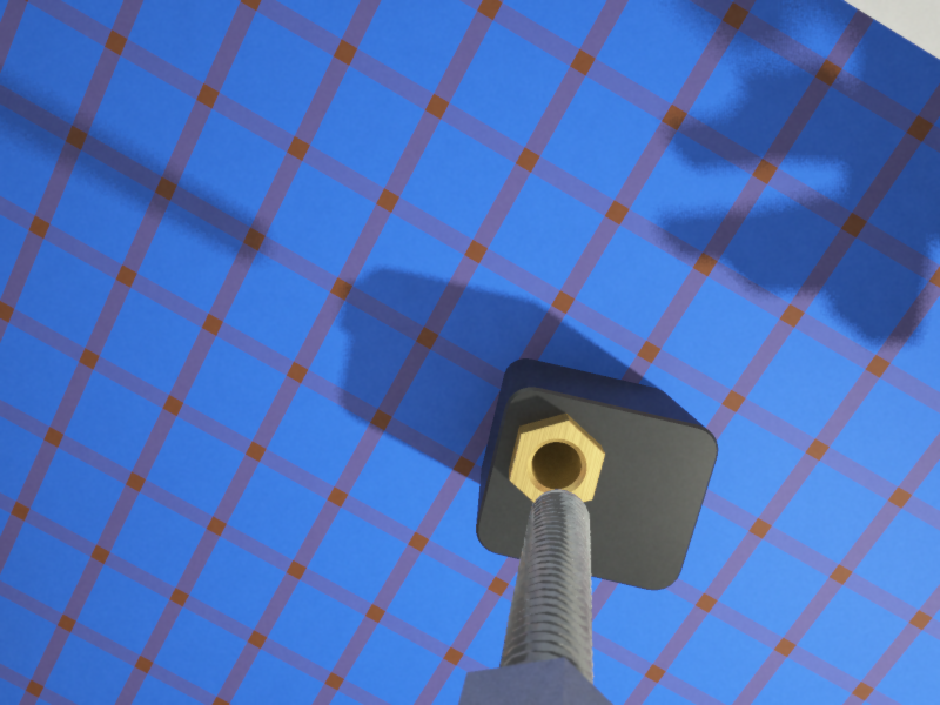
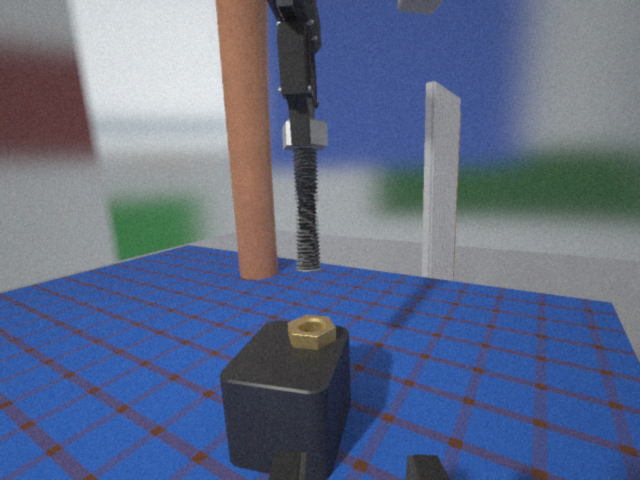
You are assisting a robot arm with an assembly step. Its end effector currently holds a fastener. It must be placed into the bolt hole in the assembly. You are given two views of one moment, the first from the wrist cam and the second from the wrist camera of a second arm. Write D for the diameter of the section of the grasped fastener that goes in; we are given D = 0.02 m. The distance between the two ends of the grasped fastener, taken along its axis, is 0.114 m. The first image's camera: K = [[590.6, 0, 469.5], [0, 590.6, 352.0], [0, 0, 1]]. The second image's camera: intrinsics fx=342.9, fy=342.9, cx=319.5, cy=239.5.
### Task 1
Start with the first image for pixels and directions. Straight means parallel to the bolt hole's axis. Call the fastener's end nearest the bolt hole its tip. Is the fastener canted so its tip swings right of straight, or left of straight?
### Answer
Right
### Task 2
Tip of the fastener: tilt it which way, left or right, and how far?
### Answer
7° to the left
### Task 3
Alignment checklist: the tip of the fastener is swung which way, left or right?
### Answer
right
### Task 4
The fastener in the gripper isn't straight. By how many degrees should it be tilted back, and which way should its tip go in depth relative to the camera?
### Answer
2°, tip toward the camera
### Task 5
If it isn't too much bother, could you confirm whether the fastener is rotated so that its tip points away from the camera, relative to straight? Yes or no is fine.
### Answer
Yes
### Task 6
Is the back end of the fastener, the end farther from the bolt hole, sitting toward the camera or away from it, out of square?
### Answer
Toward the camera
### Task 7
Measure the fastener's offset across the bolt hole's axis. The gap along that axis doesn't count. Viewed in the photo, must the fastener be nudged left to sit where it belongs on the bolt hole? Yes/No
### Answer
No
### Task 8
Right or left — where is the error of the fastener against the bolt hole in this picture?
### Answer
Left
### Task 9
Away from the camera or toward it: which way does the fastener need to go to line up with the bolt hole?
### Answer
away
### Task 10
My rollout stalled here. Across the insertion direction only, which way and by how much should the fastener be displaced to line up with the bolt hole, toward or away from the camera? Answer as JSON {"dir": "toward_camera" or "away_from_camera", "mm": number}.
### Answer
{"dir": "away_from_camera", "mm": 0.9}
